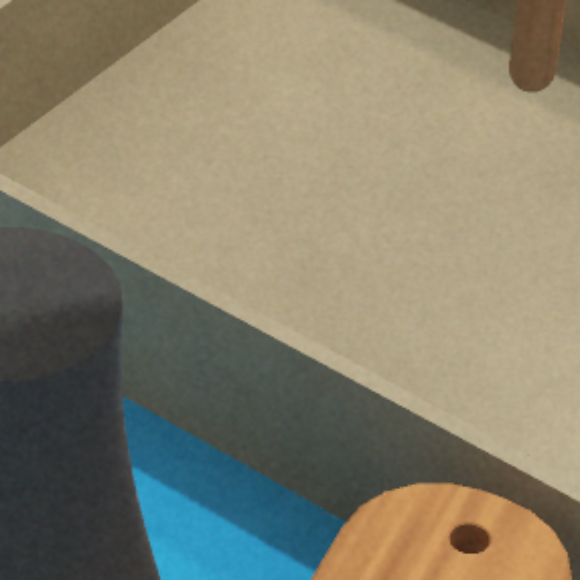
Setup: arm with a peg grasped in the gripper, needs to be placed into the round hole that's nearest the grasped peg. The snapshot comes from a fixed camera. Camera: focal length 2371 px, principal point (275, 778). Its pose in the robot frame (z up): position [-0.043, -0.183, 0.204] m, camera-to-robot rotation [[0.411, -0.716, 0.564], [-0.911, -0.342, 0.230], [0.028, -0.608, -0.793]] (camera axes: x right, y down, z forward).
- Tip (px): (530, 87)
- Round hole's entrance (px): (469, 537)
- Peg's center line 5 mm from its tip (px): (536, 42)
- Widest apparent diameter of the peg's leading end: 22 px
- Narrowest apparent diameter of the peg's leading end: 13 px
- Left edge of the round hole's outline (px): (449, 535)
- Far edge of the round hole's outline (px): (471, 523)
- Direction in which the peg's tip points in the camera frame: [-0.03, 0.61, 0.79]
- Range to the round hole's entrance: 27.5 cm
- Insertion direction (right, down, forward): [-0.03, 0.61, 0.79]
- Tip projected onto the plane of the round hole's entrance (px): (469, 537)
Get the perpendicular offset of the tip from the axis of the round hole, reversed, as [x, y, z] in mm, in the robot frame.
[0.0, 0.0, 0.0]
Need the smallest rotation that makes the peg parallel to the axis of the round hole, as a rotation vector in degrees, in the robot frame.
[0, 0, 0]
